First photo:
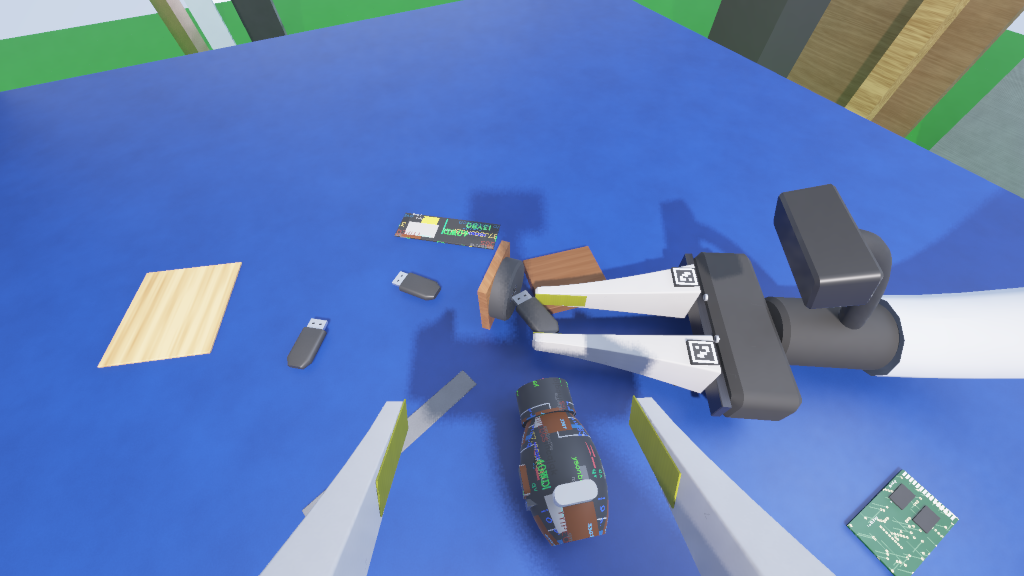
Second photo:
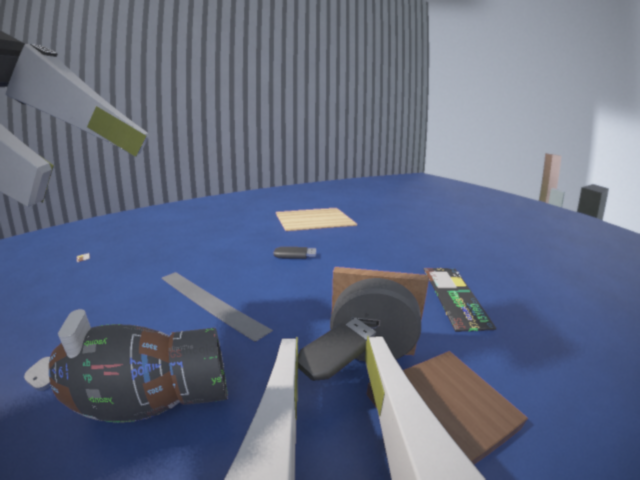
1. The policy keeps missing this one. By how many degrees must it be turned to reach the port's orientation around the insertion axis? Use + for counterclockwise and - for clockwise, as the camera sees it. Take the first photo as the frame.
7.6°
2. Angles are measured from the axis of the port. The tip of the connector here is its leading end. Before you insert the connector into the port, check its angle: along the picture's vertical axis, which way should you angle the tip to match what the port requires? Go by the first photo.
Down
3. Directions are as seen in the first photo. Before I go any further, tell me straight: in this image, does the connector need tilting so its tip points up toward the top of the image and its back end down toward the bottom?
No
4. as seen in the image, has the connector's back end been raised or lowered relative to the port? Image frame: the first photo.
it's been lowered.
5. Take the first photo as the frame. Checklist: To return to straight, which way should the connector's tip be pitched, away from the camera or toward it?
The tip should be pitched 16.6° toward the camera.
